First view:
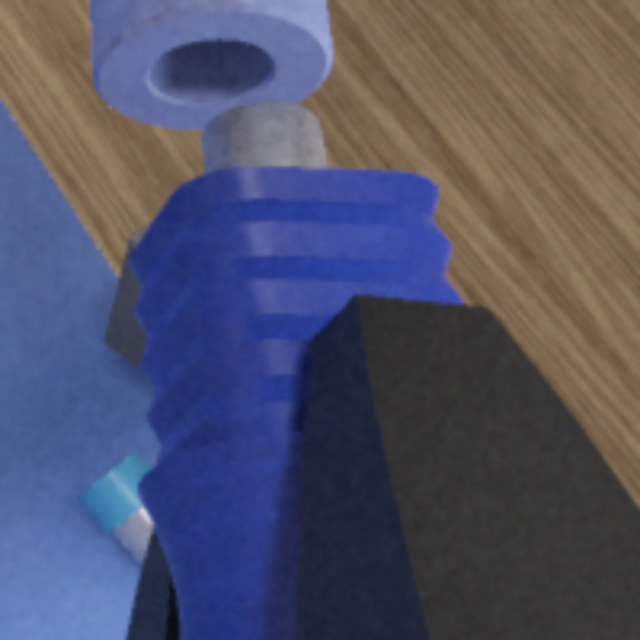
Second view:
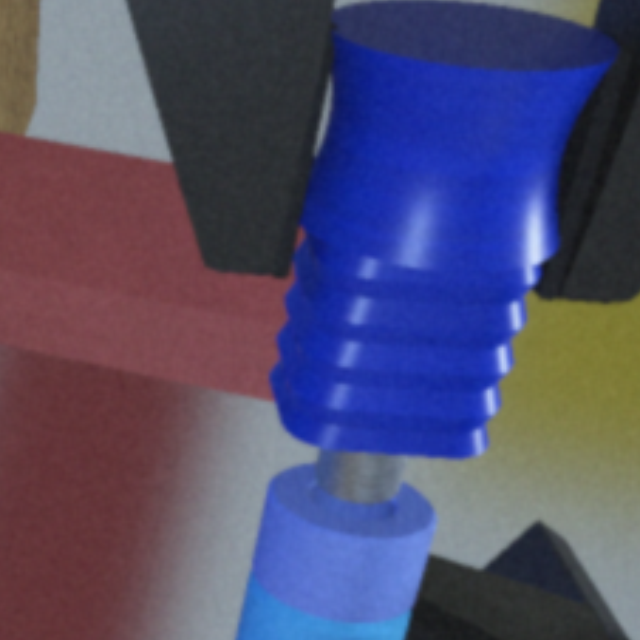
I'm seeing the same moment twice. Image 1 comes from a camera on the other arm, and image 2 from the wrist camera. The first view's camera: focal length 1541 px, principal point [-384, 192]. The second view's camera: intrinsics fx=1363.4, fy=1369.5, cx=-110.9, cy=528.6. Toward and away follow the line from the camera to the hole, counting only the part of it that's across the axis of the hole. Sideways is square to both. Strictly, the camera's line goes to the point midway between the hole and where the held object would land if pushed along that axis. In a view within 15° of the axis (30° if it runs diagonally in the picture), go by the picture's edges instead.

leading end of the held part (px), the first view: [258, 128]
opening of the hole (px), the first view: [210, 74]
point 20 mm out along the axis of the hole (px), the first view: [233, 358]
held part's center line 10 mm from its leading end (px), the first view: [281, 269]
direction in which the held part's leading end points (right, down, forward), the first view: [0.05, -0.89, 0.46]
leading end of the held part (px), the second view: [355, 482]
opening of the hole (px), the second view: [352, 498]
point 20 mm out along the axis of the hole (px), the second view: [406, 283]
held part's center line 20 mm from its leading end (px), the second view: [410, 263]
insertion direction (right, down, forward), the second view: [-0.05, 0.86, 0.50]
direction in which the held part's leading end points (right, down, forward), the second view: [-0.02, 0.83, 0.56]
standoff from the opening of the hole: 3 mm
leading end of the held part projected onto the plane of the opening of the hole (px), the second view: [347, 515]
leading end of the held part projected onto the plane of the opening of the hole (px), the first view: [254, 87]
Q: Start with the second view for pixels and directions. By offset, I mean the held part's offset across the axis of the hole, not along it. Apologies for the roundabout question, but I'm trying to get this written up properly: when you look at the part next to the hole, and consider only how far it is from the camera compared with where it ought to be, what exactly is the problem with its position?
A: It's too close to the camera
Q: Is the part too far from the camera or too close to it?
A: Too close to the camera, by 3 mm.
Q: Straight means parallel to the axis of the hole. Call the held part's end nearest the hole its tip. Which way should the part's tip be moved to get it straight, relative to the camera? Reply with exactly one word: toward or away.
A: toward
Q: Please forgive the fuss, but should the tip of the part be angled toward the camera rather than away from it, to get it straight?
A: Yes
